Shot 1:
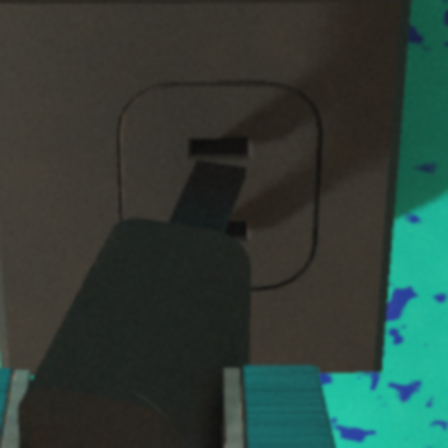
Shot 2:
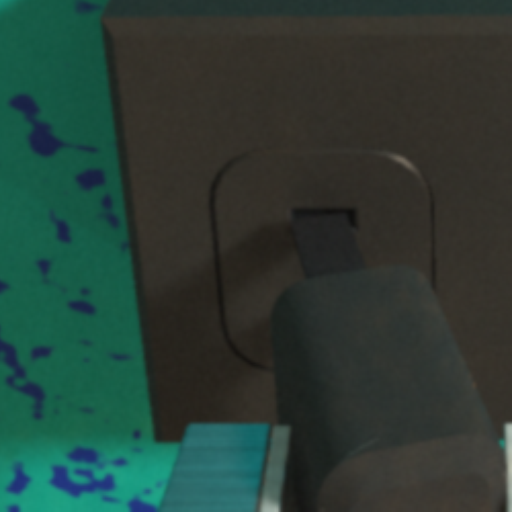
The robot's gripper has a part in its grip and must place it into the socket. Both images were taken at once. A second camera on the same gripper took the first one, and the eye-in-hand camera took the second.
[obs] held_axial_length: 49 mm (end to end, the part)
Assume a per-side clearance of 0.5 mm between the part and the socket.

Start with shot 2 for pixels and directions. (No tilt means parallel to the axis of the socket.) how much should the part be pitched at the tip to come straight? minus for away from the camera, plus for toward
+5°
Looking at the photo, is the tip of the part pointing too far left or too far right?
It's pointing too far left.
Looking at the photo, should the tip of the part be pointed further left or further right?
It should be pointed further right.
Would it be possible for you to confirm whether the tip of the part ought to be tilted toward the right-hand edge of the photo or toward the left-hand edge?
It ought to be tilted toward the right-hand edge.
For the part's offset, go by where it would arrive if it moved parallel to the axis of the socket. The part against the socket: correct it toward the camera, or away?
away
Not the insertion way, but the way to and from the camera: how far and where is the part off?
1 mm too close to the camera
